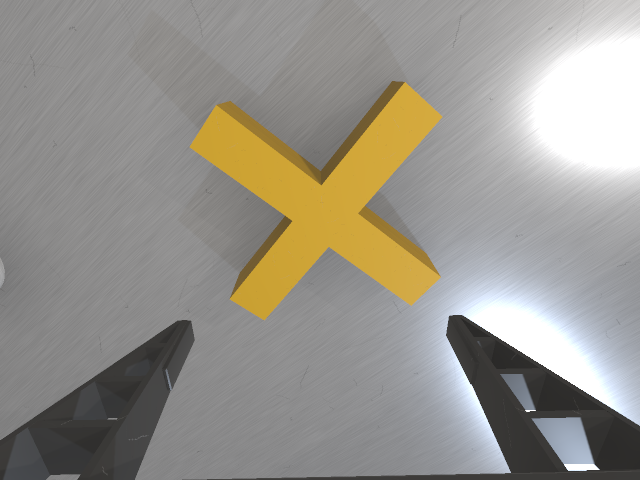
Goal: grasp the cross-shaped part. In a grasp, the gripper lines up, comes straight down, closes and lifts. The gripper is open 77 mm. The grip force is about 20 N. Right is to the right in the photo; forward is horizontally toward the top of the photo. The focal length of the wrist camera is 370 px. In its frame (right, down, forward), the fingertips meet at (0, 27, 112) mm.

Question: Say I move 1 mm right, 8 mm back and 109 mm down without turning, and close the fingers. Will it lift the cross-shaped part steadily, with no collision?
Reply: No.

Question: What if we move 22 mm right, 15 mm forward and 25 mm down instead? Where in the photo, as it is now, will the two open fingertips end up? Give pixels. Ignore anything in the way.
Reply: (273, 250) and (493, 246)

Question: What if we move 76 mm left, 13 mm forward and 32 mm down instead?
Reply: (7, 245) and (217, 242)

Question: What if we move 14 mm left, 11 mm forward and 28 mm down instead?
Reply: (174, 256) and (387, 252)

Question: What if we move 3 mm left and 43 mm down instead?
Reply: (218, 263) and (406, 260)
